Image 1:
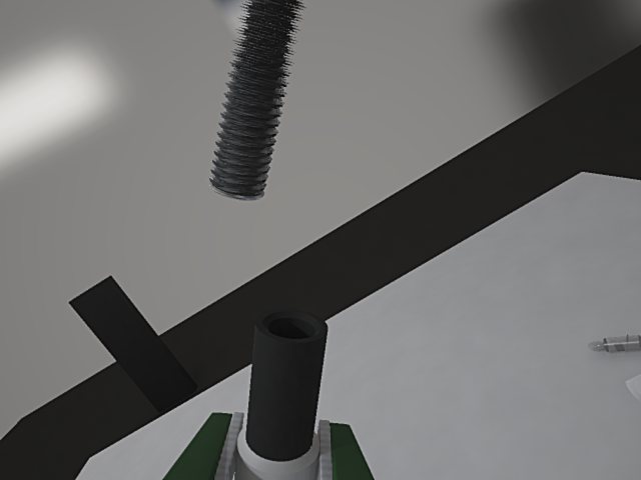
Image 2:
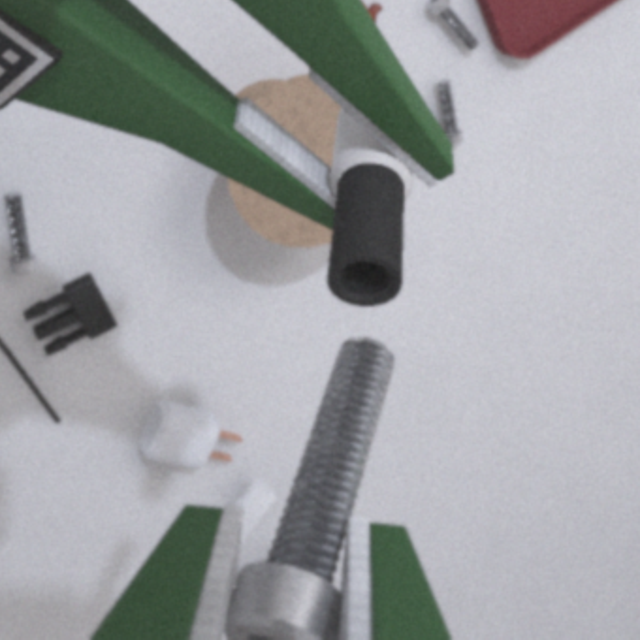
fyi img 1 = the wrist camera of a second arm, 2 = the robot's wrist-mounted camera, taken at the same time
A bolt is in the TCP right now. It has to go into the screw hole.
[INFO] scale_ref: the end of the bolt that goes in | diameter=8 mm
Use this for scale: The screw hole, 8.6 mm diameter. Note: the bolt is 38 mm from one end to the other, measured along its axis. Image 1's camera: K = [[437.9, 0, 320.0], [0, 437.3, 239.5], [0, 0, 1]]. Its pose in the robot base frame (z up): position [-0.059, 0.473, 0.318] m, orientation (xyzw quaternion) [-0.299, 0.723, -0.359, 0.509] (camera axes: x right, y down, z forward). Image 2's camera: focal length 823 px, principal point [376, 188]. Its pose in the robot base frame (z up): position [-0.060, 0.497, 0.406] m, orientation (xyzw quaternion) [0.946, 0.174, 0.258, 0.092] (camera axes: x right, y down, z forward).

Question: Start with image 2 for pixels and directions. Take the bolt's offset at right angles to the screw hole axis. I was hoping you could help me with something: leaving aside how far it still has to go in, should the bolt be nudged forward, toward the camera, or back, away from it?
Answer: back
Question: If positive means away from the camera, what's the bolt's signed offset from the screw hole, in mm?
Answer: -13.4 mm
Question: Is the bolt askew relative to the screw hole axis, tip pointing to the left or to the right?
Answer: Right
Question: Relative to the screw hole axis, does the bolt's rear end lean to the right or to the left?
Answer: Left
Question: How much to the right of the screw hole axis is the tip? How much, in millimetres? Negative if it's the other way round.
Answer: 1.2
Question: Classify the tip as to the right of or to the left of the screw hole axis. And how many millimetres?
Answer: Right, 1.2 mm
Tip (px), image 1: [236, 190]
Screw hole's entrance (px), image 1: [292, 324]
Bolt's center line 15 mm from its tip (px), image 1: [258, 81]
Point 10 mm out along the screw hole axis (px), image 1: [298, 271]
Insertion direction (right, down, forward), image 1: [-0.12, 0.96, 0.27]
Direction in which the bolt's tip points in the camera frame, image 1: [-0.26, 0.88, 0.39]
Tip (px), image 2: [367, 354]
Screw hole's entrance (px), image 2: [364, 282]
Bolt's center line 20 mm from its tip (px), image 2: [326, 486]
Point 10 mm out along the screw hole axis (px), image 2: [361, 329]
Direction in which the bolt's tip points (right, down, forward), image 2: [0.24, -0.64, 0.73]
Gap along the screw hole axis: 24.4 mm
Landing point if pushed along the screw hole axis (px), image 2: [375, 227]
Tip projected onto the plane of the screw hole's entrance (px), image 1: [226, 344]
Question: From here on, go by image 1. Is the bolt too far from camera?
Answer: No
